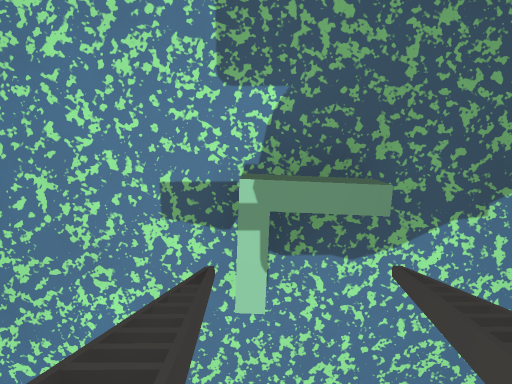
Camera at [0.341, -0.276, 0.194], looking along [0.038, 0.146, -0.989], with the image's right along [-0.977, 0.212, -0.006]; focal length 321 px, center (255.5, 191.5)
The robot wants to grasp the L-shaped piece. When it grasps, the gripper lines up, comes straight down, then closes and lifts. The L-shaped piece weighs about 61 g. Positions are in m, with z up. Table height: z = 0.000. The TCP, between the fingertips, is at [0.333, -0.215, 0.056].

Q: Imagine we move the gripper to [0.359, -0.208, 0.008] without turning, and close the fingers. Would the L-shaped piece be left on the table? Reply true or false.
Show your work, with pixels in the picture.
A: Open fingertips: [187, 260] and [319, 260]
Their height above the table: 0.008 m
Way in: clear.
The fingers overlap it by 0.022 m from their tips.
Width at the pads: 0.016 m
Once gripped, the pads press on it head-on.
Weight: about 61 g
Center of mass: [285, 219], 0.033 m horizontally from the middle of where it's gripped
The pads can hold that.
Answer: false
